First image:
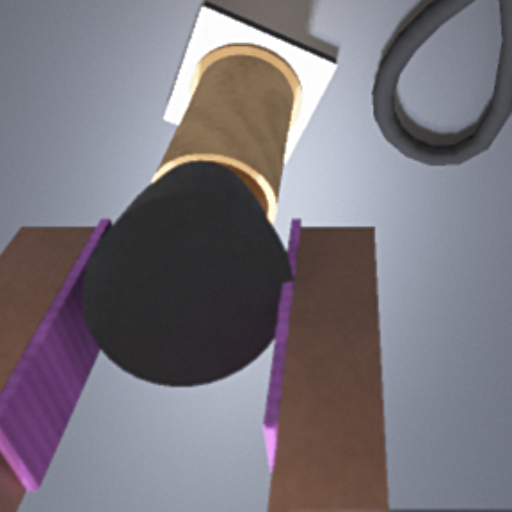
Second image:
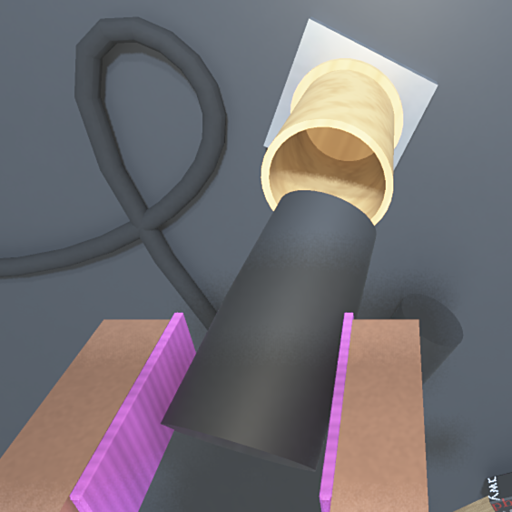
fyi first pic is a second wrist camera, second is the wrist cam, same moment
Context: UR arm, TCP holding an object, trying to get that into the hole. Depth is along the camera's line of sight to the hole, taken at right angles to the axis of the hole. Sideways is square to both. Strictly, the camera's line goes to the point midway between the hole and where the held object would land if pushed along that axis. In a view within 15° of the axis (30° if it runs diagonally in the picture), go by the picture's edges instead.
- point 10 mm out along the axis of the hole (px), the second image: (319, 210)
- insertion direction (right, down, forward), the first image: [0.00, -0.59, 0.81]
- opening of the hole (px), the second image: (327, 184)
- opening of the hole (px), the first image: (213, 204)
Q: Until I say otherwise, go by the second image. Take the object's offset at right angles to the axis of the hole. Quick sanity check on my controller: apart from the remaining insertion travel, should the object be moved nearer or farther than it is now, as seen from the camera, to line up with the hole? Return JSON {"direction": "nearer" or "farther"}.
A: {"direction": "nearer"}
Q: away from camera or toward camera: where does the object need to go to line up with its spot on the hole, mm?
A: toward camera, 3.8 mm
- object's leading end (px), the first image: (199, 210)
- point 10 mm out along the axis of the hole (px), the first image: (200, 245)
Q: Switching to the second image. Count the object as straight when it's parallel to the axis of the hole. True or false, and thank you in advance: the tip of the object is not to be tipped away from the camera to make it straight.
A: False
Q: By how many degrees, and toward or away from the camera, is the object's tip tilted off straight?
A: 31 degrees, toward the camera.
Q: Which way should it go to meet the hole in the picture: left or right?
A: Left
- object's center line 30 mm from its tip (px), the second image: (257, 402)
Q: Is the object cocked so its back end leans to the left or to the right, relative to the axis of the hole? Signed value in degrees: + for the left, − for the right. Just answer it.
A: 5
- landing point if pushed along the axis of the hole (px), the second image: (331, 205)
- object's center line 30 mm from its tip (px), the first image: (194, 271)
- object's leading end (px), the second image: (327, 222)
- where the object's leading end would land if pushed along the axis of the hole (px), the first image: (207, 186)
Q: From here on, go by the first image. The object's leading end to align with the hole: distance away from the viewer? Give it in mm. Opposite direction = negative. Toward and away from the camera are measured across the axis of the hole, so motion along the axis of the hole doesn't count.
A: 3.7
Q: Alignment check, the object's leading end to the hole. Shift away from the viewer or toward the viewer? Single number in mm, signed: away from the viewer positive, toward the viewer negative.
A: 3.7
